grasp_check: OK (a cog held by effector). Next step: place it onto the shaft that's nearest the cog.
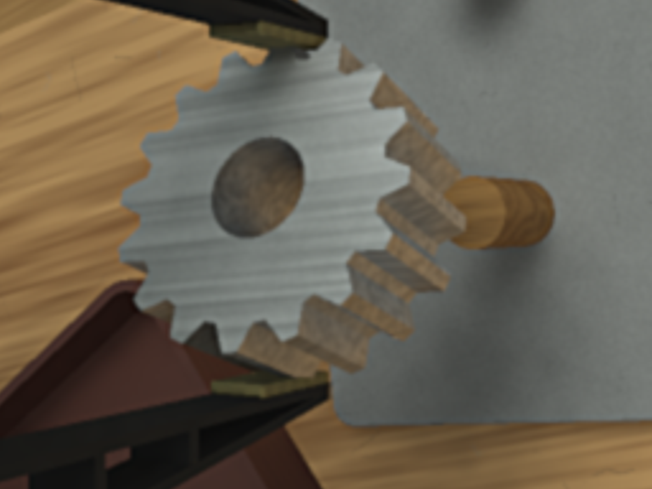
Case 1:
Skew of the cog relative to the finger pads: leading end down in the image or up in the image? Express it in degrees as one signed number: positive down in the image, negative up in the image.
21
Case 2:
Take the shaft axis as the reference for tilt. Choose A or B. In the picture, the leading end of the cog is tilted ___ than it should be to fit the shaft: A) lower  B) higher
A
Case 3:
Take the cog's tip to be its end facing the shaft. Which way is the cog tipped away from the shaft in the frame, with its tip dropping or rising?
dropping
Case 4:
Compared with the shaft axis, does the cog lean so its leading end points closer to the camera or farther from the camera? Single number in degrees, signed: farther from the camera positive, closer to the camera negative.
1
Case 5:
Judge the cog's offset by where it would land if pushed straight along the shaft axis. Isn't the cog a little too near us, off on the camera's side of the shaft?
No
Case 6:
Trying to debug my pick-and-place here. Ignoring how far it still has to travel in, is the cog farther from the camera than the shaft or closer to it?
Farther
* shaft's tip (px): (471, 212)
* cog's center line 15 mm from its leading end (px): (268, 194)
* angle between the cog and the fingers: 21°
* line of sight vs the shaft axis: 26°
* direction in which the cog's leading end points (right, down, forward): [0.36, 0.31, 0.88]
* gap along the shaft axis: 45.8 mm
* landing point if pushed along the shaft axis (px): (464, 229)
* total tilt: 21°
